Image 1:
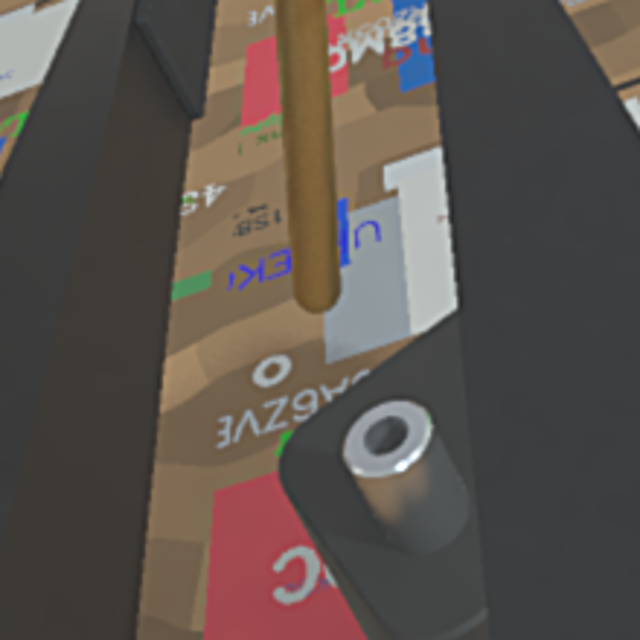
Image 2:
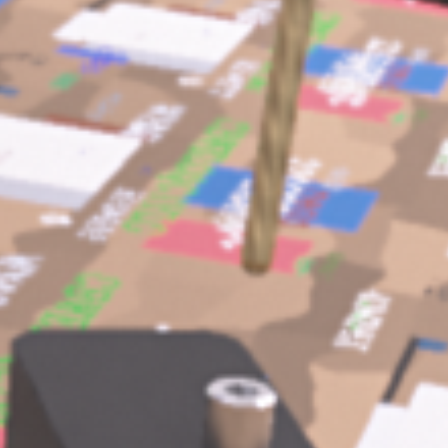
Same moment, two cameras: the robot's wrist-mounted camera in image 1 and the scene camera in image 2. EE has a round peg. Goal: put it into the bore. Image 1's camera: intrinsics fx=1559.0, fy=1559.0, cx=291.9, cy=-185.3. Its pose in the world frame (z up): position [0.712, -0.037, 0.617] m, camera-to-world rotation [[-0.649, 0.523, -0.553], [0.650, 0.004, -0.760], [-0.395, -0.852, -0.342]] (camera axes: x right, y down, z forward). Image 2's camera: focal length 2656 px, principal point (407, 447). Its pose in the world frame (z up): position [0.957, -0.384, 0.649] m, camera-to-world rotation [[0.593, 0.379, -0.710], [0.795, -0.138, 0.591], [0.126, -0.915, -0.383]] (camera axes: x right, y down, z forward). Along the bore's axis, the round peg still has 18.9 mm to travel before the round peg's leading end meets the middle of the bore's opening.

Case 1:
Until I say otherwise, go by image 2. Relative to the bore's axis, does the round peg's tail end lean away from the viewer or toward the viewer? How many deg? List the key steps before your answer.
If it were straight, the round peg would be seen about 71° from end-on
It's seen about 91° from end-on
Its tail end leans 91 - 71 = 20° away from the viewer, so its lower end points toward the viewer
So: Away, 20°
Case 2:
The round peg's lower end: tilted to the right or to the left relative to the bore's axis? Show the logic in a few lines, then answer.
Lower end at (253, 275)
30 mm back along its center line: (285, 80)
If it were straight, that would be at (275, 85)
The difference has a component of 10.0 px to the right
At about 6.69 px/mm, that's 10.0 / 6.69 = 1.5 mm
Its tail end leans asin(1.5 / 30) = 3° that way, so its lower end points to the left
So: Left
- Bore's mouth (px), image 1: (385, 435)
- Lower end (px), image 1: (318, 308)
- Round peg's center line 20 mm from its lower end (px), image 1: (308, 147)
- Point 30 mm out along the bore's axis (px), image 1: (277, 228)
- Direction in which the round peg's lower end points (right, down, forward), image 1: [0.05, 0.93, 0.37]
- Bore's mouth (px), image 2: (241, 390)
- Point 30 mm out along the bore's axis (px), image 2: (261, 206)
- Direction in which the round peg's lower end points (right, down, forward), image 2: [-0.16, 0.99, 0.04]
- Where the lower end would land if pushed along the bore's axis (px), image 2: (241, 390)
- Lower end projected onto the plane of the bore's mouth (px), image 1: (385, 435)
